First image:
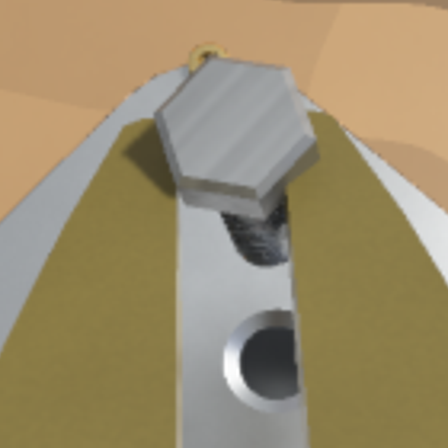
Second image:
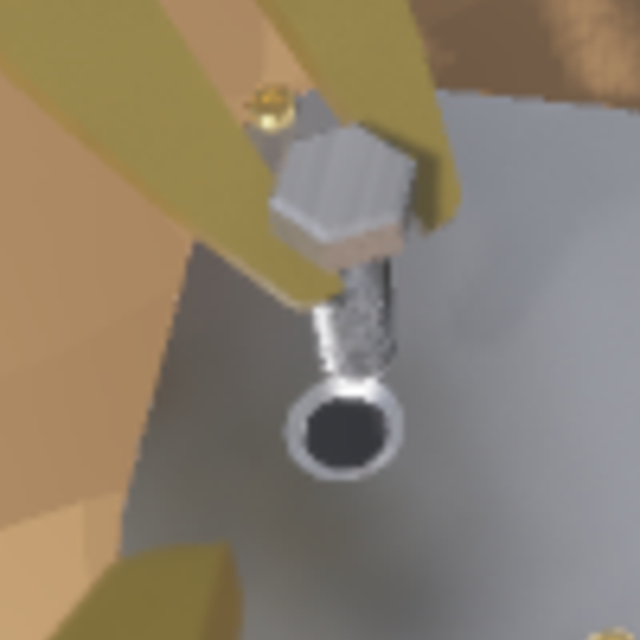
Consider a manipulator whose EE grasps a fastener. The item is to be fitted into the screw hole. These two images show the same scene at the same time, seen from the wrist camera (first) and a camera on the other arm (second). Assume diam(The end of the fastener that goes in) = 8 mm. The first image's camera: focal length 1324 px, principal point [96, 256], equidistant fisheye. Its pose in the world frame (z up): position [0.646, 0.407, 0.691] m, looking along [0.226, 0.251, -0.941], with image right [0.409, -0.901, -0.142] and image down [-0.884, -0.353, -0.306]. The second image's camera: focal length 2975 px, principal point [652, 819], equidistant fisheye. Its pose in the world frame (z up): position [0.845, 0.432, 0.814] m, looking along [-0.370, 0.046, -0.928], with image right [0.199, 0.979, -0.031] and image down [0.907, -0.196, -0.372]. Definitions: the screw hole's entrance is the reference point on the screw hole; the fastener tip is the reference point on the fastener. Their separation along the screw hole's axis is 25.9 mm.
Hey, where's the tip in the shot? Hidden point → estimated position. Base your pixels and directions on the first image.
[268, 233]
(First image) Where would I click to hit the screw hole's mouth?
[276, 360]
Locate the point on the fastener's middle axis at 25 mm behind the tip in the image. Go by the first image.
[239, 142]
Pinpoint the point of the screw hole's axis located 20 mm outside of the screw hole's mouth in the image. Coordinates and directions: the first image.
[274, 317]
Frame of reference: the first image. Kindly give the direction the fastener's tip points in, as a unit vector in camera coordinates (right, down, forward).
[0.22, 0.30, 0.93]
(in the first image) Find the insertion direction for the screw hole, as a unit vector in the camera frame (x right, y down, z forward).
[0.14, 0.31, 0.94]
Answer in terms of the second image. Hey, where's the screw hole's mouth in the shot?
[345, 428]
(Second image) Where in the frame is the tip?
[356, 352]
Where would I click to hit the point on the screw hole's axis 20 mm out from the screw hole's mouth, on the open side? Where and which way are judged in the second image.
[321, 333]
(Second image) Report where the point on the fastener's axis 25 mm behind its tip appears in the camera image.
[344, 205]
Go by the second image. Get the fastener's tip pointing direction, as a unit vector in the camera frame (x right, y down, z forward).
[-0.04, 0.42, 0.91]
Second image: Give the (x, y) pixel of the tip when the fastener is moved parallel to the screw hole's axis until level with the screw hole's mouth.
[385, 475]
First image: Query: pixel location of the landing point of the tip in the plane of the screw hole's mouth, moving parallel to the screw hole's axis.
[272, 300]
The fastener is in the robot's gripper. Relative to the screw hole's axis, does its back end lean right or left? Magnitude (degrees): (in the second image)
Right, 4°
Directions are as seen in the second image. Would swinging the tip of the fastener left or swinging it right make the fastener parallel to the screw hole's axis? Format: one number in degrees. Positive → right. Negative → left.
4
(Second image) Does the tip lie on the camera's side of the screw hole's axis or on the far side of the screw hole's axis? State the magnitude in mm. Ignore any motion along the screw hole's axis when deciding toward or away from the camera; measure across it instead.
Camera's side, 7 mm
